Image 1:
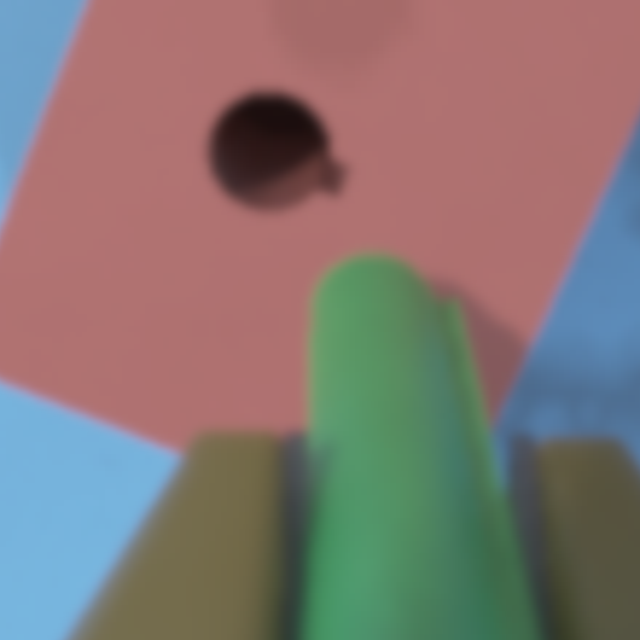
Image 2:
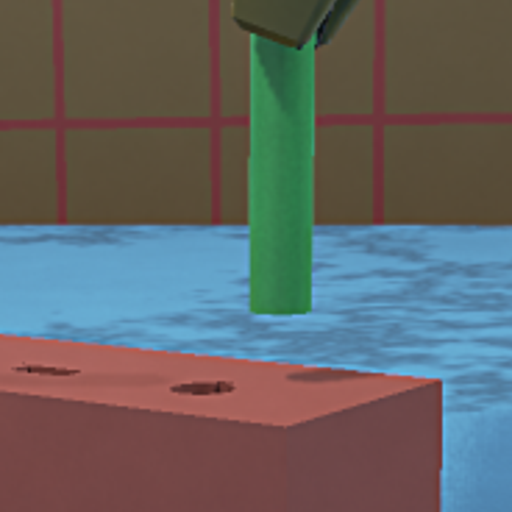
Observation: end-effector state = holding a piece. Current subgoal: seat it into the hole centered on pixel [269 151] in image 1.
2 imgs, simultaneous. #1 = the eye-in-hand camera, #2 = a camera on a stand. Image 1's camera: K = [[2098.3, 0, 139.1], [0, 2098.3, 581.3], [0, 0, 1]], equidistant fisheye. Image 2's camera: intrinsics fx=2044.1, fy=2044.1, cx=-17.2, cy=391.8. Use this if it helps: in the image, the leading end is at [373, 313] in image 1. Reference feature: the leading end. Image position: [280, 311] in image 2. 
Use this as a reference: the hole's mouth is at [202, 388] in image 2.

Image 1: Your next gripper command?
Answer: Roll the piece 22.2° clockwise, as seen from its rear end. Move the piece 6.5 mm left and 7.8 mm up in the image. Then slide it straight in.
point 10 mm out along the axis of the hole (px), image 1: [262, 184]
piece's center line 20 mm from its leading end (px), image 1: [384, 424]
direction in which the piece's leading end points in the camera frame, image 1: [0.08, -0.39, 0.92]
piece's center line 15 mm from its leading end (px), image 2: [281, 182]
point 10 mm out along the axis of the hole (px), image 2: [201, 303]
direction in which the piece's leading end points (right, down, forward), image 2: [0.01, 0.99, 0.16]
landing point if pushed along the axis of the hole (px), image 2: [280, 381]
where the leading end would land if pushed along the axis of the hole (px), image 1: [372, 278]
